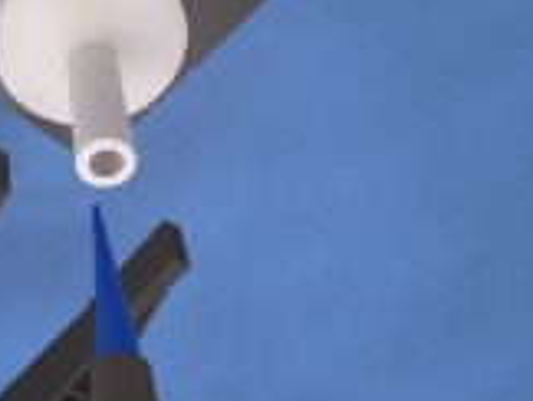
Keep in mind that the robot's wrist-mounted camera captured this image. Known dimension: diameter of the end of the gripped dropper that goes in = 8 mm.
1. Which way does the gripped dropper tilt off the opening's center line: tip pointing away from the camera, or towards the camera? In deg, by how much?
Away, 2°
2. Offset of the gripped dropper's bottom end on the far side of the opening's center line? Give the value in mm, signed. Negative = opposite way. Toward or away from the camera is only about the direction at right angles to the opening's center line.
-5.3
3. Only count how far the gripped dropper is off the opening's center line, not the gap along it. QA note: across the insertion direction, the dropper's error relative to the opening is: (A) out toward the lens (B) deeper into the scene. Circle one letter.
A
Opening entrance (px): (106, 163)
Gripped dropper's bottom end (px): (95, 206)
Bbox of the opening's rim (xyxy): [88, 149, 124, 178]
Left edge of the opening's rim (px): (88, 166)
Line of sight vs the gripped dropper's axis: 37°
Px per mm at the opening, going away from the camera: 3.4
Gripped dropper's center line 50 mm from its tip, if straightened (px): (118, 392)
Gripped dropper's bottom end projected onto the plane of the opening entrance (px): (88, 147)
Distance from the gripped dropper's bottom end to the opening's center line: 6.4 mm
